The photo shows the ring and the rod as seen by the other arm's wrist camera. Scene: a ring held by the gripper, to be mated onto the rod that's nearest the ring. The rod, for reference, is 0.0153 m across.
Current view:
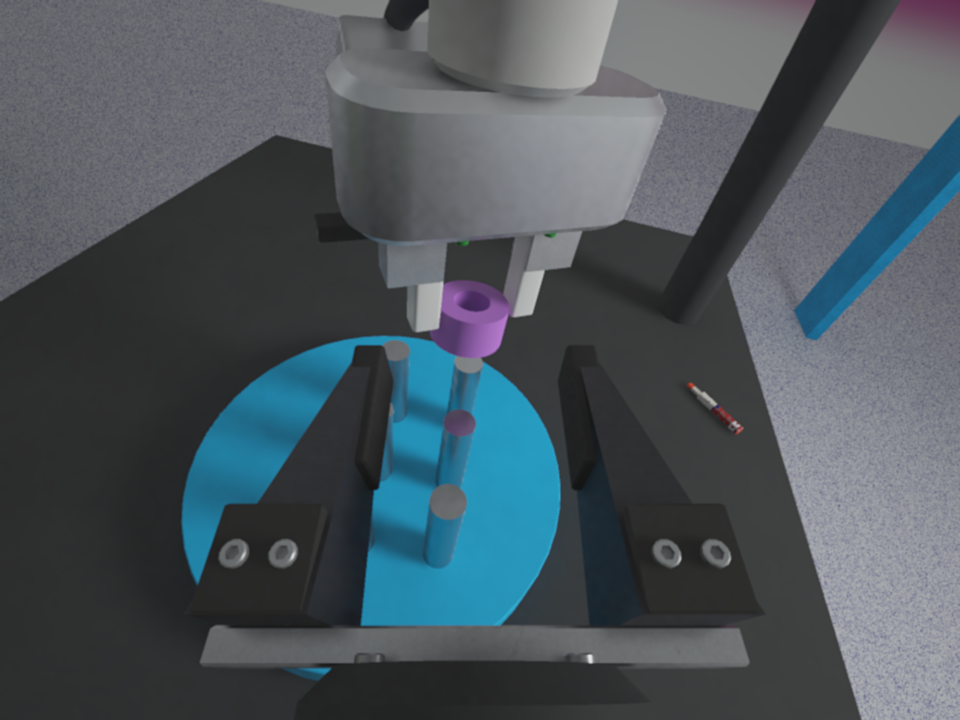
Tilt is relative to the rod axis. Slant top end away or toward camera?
toward
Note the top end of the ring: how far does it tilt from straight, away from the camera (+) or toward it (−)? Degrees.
6°
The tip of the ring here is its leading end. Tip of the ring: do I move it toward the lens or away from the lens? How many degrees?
Away from the lens, 6°
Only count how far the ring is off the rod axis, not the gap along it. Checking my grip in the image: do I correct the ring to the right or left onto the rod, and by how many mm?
Right, 3.9 mm
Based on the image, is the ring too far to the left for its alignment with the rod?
Yes
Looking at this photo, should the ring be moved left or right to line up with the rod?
It should be moved right.
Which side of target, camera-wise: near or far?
Near.
